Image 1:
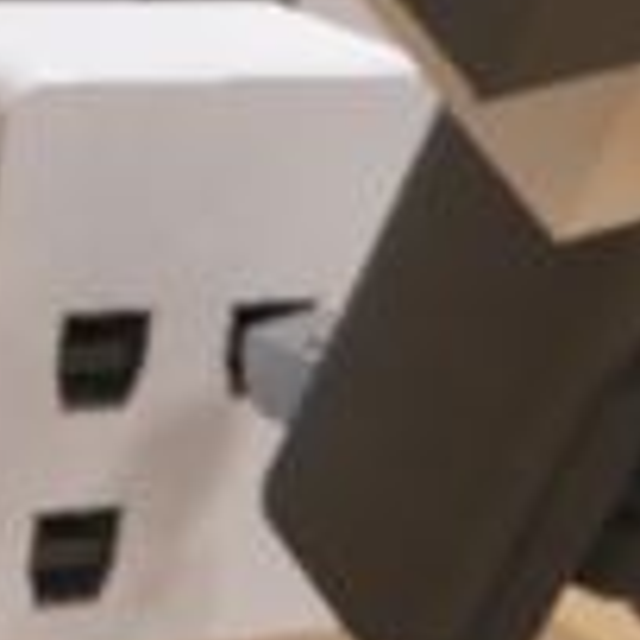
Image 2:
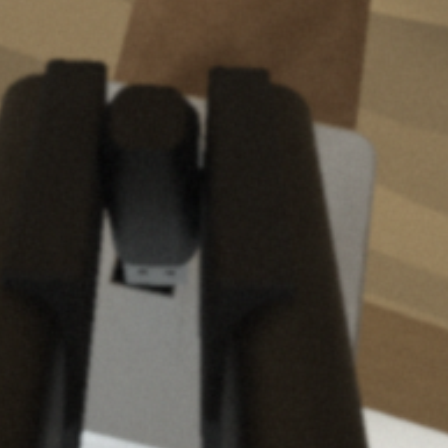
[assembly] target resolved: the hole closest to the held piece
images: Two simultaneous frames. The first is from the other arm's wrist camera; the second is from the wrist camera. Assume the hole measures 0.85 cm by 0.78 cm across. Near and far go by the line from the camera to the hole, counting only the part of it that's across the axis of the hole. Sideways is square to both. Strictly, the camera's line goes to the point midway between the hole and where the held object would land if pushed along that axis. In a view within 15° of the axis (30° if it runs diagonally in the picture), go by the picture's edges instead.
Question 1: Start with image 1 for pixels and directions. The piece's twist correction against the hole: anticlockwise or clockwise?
The twist correction is clockwise.
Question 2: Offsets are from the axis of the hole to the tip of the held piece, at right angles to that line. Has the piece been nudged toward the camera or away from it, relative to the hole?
Toward it
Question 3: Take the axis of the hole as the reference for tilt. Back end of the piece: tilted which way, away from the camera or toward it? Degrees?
Away from the camera, 2°
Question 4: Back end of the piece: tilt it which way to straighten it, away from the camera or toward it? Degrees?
Toward the camera, 2°
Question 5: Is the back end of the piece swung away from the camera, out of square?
Yes
